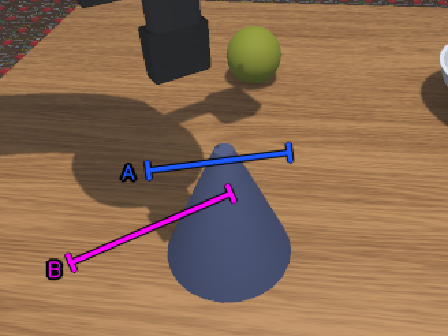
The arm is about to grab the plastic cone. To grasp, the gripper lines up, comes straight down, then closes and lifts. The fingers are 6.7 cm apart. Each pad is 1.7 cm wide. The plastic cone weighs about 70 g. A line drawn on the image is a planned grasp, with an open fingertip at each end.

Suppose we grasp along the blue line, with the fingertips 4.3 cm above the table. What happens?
It slips out as the fingers close.
